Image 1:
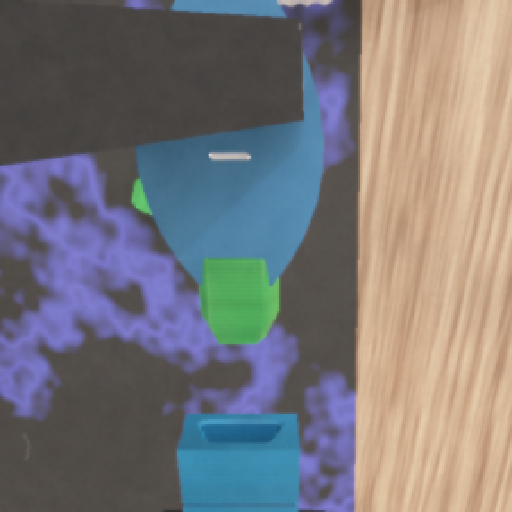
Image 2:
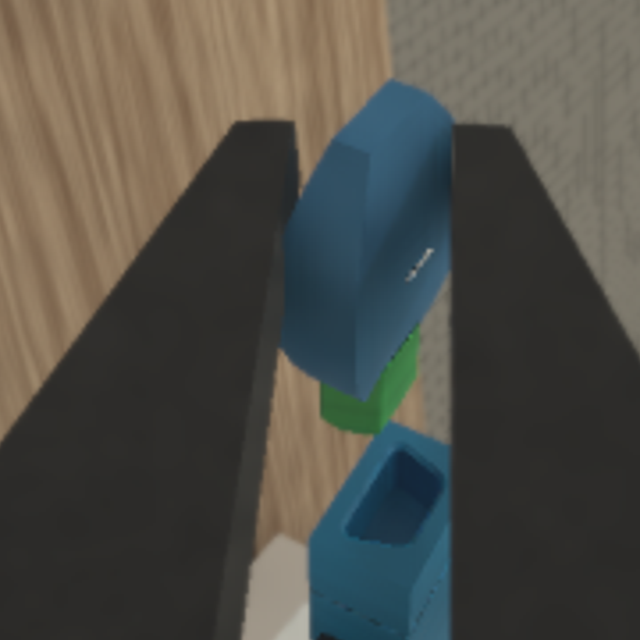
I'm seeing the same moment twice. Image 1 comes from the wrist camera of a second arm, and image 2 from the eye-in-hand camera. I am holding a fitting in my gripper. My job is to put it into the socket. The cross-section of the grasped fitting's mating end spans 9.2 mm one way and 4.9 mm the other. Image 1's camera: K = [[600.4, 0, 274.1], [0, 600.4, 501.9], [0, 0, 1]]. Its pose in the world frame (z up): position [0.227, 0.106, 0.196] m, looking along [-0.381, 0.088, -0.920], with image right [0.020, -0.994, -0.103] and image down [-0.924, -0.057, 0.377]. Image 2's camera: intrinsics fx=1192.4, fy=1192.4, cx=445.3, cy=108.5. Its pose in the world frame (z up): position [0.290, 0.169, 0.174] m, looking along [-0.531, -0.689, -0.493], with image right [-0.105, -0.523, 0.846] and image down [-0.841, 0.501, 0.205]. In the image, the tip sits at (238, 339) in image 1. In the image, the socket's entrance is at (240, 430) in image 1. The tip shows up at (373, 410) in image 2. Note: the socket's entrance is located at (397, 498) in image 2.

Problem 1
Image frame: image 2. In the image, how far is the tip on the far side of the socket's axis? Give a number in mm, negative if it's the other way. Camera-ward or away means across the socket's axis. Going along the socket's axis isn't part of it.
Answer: +1
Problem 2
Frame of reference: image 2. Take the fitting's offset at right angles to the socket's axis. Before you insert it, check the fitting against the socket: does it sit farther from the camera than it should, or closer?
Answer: Farther
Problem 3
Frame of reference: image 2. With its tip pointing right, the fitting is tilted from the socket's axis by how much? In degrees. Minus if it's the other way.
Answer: 0.0
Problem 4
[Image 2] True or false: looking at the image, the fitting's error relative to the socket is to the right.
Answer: False
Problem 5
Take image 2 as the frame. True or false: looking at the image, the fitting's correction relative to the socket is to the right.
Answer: True
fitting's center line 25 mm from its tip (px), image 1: (230, 74)
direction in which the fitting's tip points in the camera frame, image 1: [0.00, 0.84, 0.55]
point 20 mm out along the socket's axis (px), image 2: (405, 344)
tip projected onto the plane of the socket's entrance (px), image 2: (371, 485)
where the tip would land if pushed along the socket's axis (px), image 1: (241, 421)
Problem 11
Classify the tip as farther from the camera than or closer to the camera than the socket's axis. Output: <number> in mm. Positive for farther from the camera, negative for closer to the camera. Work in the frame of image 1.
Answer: +3
